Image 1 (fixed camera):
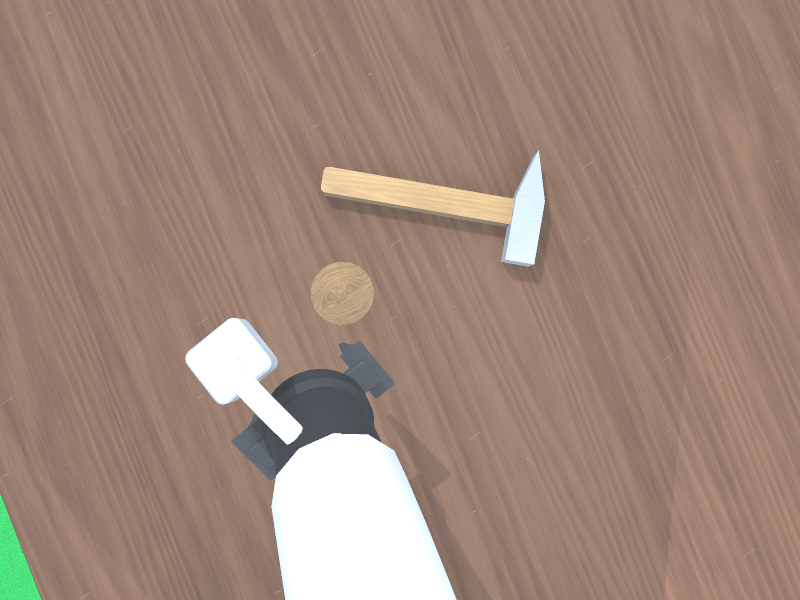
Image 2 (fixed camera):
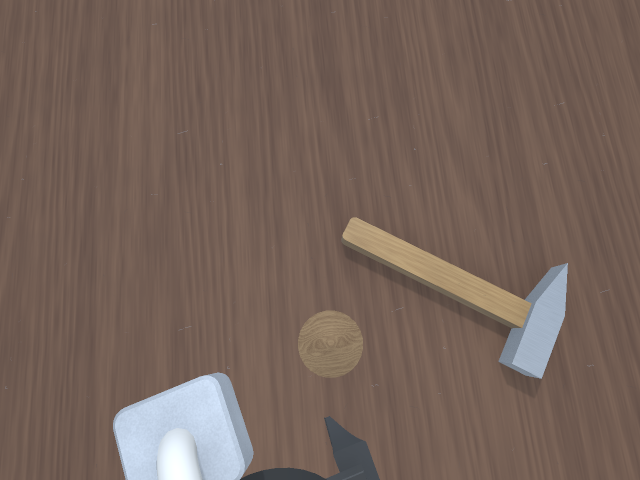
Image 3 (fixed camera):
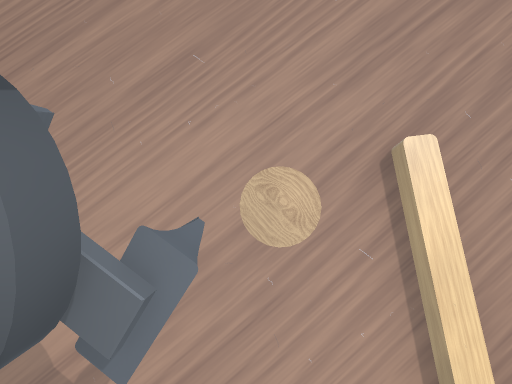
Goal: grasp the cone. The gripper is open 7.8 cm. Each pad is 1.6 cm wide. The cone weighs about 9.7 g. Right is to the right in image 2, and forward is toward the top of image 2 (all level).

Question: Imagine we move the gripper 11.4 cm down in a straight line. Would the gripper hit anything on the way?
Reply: Yes
